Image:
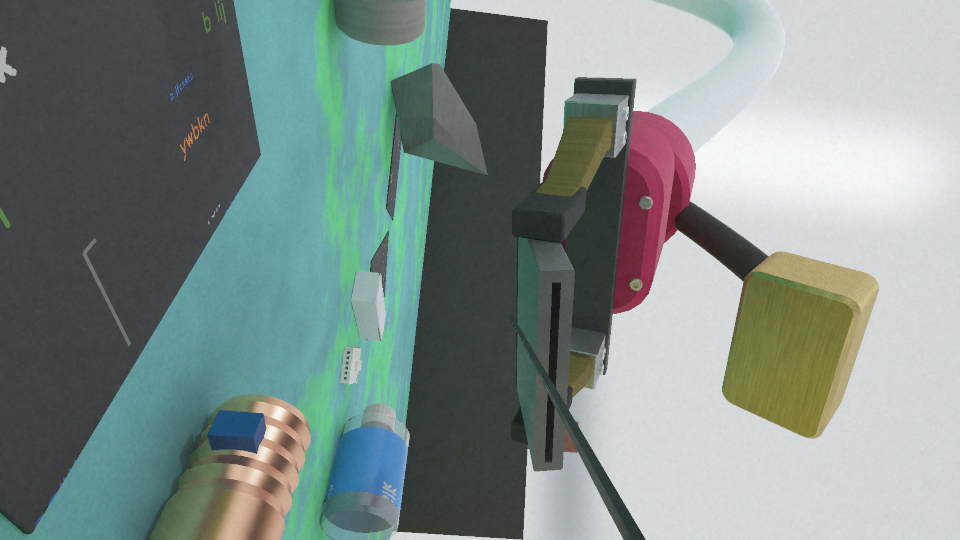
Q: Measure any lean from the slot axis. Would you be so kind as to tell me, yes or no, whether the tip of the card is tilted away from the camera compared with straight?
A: Yes

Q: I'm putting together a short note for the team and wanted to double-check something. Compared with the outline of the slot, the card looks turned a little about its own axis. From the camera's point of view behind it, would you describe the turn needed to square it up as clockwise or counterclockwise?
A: Clockwise

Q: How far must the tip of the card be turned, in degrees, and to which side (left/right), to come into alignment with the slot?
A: 6 degrees, right

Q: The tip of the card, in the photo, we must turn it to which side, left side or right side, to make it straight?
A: right

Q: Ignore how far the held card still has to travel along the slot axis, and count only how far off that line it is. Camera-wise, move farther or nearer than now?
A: Nearer
